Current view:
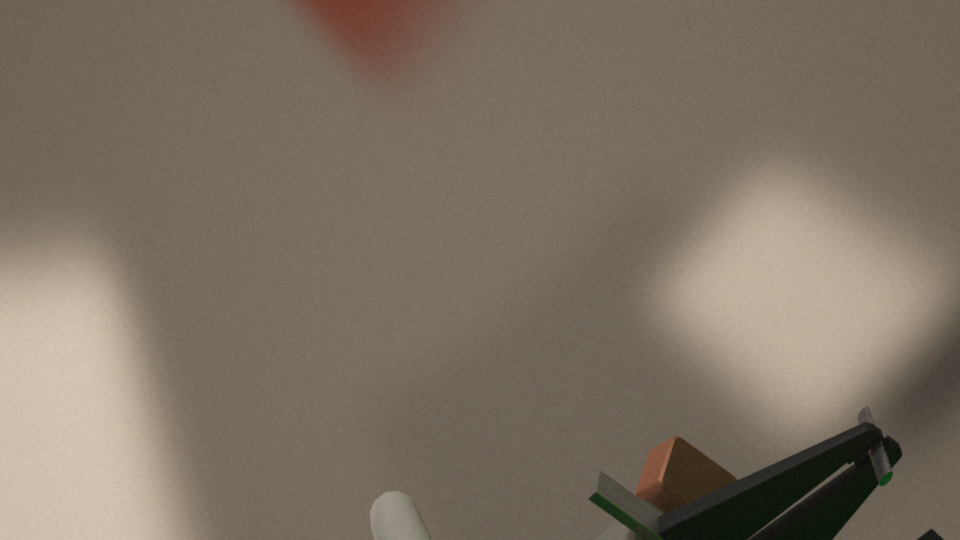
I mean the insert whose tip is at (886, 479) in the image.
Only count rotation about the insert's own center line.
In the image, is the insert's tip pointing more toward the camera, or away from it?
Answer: toward

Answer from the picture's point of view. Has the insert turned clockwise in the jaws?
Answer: no

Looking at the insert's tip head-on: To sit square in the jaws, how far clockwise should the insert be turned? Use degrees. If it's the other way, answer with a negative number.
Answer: 15

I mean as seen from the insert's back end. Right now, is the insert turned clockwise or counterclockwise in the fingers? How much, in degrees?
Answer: 15° clockwise

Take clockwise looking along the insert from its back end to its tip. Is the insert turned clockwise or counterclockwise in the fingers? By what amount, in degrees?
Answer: 15° clockwise
